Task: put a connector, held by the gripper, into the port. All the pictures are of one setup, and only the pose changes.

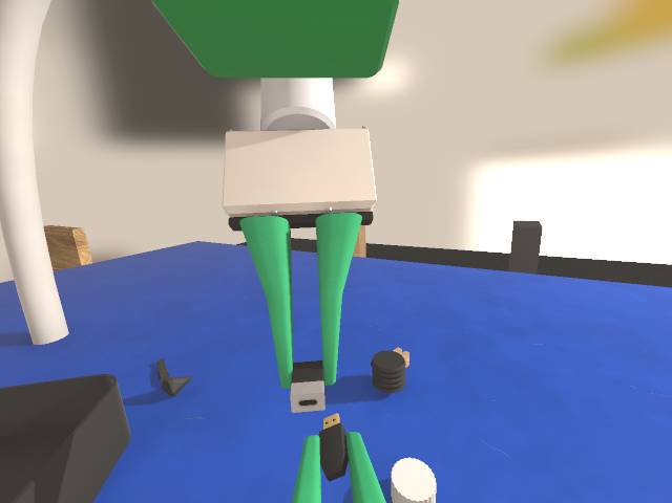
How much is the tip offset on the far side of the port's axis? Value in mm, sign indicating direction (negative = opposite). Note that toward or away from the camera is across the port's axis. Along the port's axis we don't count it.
1.9
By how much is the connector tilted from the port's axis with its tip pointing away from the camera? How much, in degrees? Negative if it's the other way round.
0.0
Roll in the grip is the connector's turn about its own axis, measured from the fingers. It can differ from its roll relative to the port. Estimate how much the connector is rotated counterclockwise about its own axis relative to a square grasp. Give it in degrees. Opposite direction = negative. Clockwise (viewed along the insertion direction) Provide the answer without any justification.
22.7
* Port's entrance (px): (307, 402)
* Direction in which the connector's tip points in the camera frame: [-0.08, -0.30, 0.95]

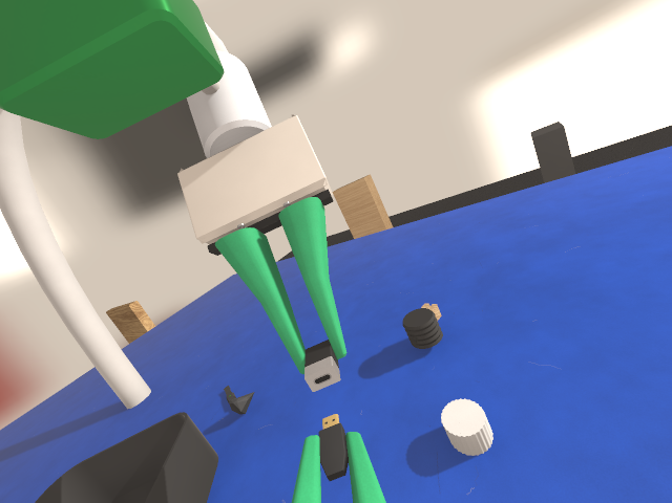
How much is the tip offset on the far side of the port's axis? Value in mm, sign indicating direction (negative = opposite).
4.8
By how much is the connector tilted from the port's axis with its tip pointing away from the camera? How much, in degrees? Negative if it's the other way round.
0.5
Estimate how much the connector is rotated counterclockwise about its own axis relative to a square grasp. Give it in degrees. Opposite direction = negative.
19.4
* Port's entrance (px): (322, 379)
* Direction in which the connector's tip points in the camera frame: [-0.11, -0.30, 0.95]

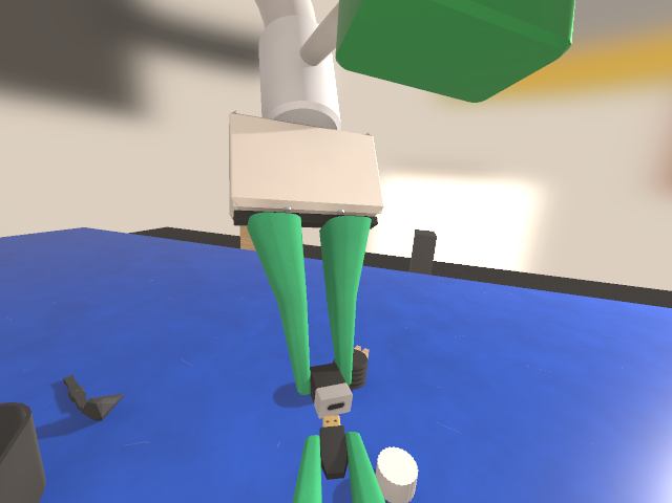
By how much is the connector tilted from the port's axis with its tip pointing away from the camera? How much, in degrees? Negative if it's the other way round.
6.8
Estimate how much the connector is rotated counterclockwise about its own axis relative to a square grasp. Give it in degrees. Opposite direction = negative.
0.0
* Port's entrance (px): (336, 406)
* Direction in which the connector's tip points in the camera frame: [-0.08, -0.30, 0.95]

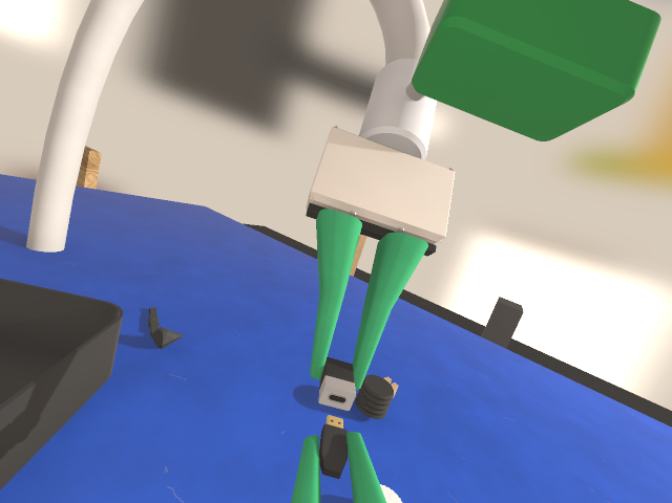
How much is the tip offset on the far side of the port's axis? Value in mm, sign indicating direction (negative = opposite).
1.5
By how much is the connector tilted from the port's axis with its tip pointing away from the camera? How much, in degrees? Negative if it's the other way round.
2.2
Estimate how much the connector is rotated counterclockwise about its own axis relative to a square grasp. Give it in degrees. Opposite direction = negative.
-18.9
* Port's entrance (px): (337, 398)
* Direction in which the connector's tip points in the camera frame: [0.04, -0.23, 0.97]

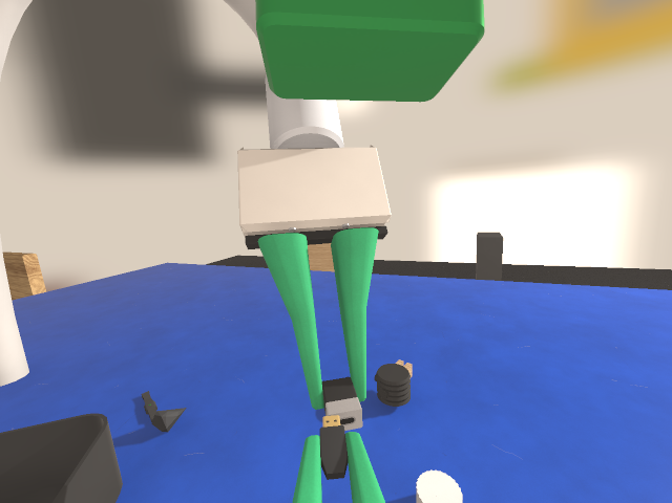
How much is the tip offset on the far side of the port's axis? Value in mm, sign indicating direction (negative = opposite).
-5.8
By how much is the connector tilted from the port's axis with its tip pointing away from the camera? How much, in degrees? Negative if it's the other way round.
-2.0
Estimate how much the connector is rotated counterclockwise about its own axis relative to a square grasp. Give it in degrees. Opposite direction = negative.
0.0
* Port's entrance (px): (345, 421)
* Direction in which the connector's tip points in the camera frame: [-0.08, -0.30, 0.95]

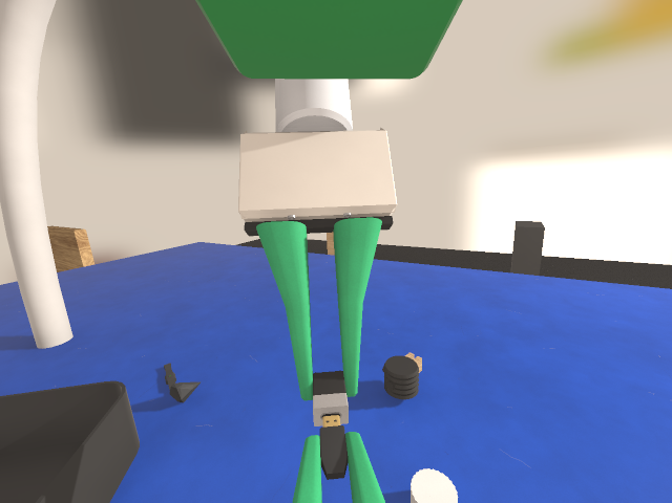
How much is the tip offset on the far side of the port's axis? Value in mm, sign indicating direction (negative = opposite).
0.0
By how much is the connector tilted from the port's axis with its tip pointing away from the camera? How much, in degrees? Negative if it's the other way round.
0.0
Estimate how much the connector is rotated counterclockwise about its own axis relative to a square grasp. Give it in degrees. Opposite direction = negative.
0.0
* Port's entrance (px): (331, 416)
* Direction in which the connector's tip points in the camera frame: [-0.08, -0.30, 0.95]

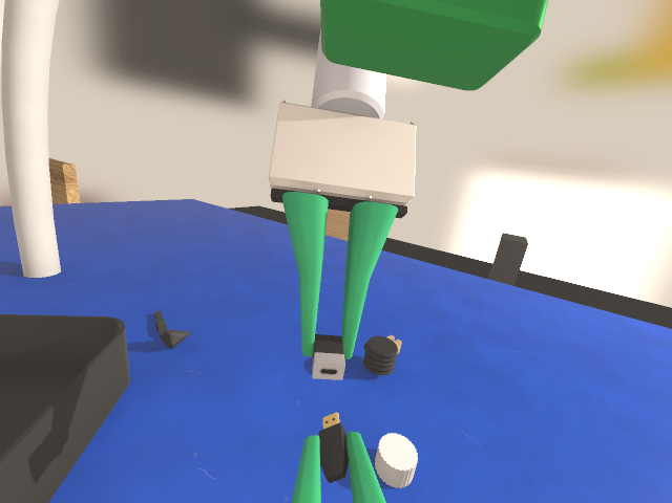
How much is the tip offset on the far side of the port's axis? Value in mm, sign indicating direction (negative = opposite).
4.6
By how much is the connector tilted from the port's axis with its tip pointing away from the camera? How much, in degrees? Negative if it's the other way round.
-0.3
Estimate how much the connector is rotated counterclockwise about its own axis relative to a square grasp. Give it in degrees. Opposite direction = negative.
22.8
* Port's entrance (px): (328, 371)
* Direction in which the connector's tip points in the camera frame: [-0.09, -0.38, 0.92]

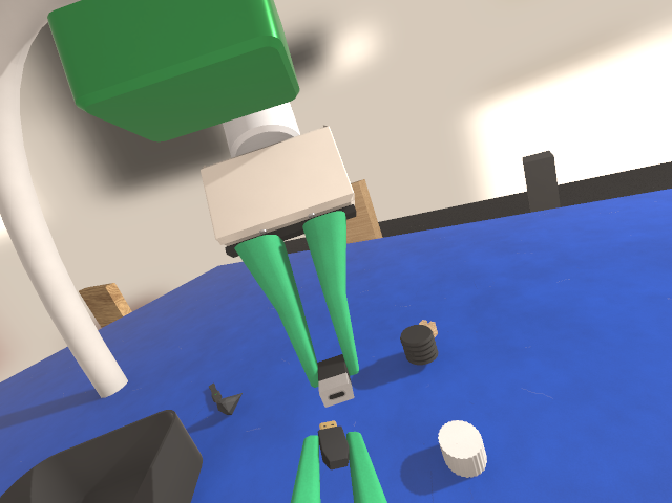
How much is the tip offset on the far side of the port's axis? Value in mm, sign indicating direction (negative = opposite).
-1.7
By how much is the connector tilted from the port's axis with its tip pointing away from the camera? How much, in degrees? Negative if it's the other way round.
18.7
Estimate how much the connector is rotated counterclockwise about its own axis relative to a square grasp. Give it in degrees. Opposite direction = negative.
1.4
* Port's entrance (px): (336, 395)
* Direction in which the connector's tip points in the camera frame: [-0.19, 0.01, 0.98]
